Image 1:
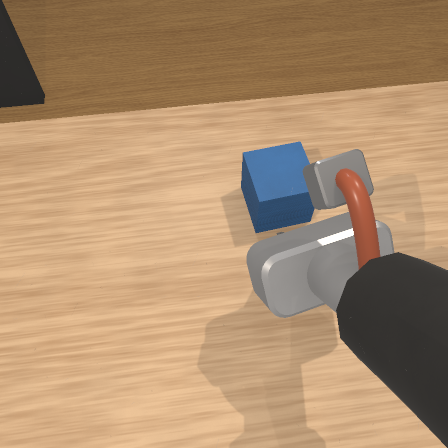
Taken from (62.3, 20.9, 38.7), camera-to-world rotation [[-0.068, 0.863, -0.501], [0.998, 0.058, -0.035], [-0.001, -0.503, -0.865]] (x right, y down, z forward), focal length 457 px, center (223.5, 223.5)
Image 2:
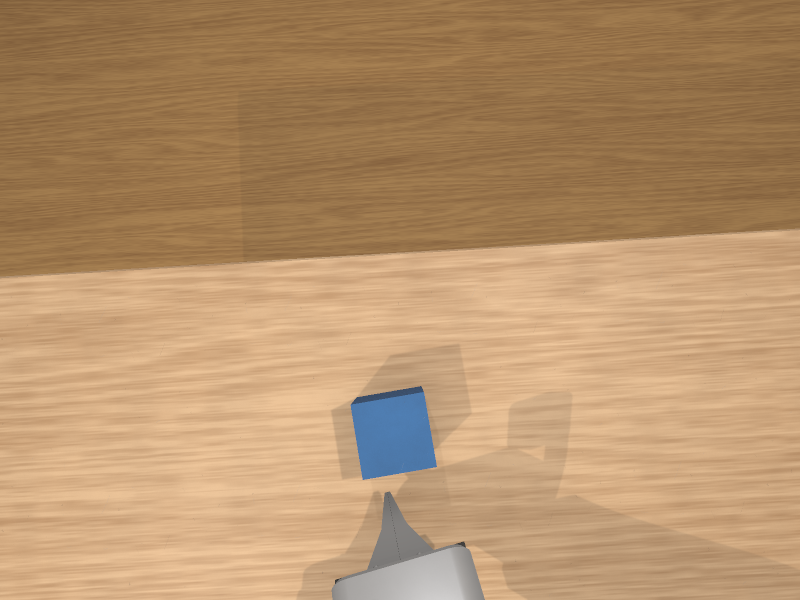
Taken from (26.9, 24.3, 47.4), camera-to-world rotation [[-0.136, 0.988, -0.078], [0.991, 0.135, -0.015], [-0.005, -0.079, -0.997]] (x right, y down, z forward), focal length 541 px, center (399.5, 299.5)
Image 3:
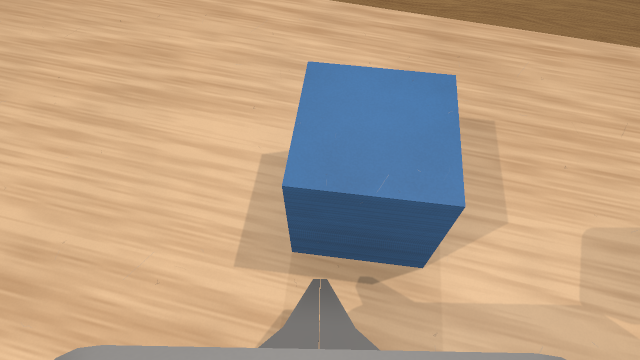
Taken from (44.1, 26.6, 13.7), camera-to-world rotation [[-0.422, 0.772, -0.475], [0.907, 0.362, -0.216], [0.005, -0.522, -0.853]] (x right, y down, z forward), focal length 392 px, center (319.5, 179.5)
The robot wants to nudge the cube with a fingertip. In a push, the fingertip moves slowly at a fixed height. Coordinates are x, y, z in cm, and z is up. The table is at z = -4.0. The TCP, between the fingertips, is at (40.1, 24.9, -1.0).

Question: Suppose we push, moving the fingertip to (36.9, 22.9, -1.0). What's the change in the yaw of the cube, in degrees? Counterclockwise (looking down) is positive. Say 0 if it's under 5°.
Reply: -16
